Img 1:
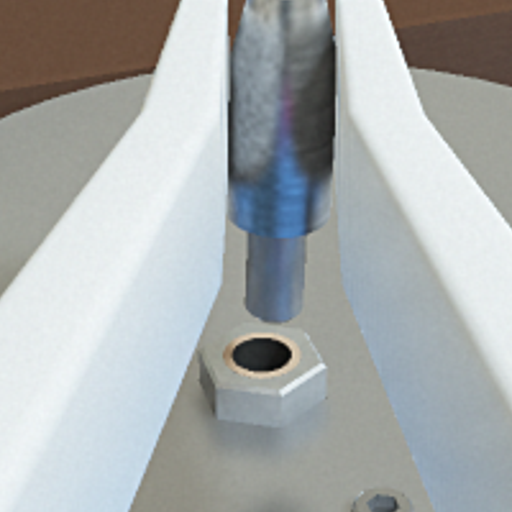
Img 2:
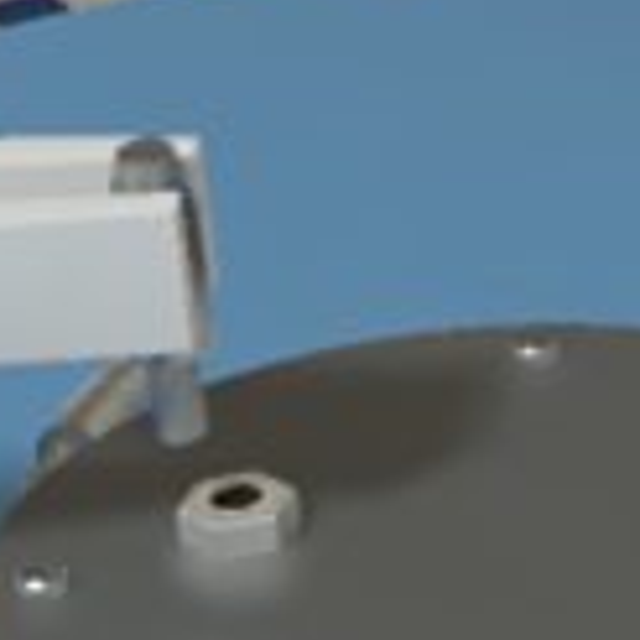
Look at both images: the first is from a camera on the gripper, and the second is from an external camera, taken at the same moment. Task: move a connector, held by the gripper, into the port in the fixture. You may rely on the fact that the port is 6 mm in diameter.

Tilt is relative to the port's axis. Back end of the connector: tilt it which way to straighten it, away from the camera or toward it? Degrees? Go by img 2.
Away from the camera, 2°
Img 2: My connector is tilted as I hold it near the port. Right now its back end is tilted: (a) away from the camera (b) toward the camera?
b
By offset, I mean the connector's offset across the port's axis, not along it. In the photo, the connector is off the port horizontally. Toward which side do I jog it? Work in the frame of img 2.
The right side
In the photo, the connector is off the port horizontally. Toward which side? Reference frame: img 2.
The left side
